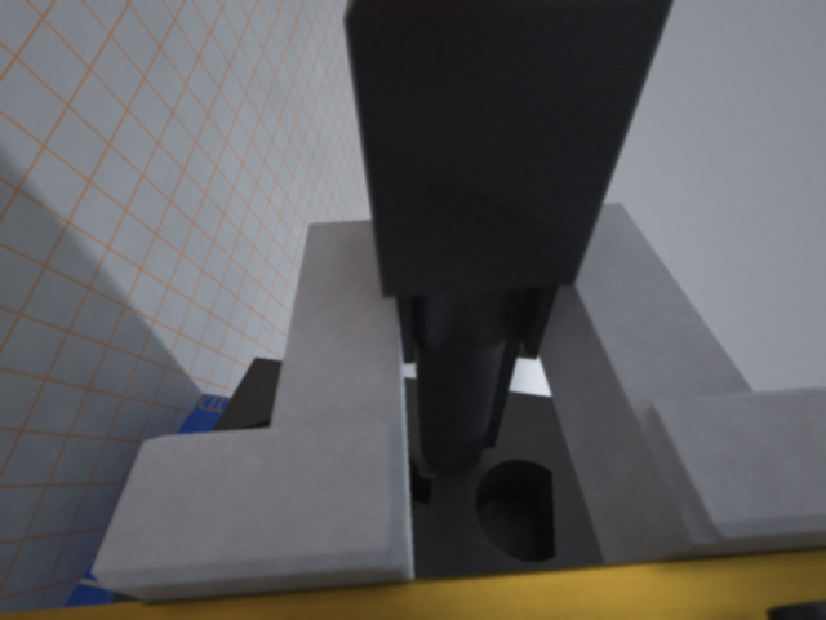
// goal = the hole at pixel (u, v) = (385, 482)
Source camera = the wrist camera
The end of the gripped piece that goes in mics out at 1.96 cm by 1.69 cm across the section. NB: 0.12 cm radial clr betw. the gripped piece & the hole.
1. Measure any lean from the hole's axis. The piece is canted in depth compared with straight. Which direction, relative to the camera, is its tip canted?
Away from the camera
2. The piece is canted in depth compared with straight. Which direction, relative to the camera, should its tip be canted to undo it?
Toward the camera
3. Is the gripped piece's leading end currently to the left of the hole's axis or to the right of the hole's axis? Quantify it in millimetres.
Right, 18.4 mm
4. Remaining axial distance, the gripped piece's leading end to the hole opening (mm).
6.9 mm
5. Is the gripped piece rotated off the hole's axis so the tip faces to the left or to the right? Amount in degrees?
Right, 0.3°
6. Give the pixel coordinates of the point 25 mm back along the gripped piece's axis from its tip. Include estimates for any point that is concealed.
x=454, y=394
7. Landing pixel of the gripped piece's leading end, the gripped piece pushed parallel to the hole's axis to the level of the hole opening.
x=451, y=455
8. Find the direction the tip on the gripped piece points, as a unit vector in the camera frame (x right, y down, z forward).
[0.03, 0.66, 0.75]
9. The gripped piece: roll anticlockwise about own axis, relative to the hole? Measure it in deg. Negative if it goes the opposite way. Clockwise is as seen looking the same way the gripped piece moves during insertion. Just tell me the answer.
+14.1
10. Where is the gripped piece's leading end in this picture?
x=451, y=443
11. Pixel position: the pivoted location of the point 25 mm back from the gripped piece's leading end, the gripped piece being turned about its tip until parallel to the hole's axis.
x=454, y=389
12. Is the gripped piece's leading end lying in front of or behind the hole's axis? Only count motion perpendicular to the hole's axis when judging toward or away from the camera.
Behind
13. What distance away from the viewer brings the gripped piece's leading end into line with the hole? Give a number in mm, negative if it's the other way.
-6.0
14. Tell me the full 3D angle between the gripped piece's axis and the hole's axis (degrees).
2.9°
